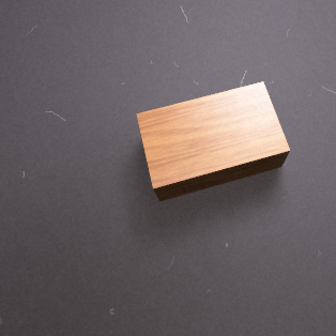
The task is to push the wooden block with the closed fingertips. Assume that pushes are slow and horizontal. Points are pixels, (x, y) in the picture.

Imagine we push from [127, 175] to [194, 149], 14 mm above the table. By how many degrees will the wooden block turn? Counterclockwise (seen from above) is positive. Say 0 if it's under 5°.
0
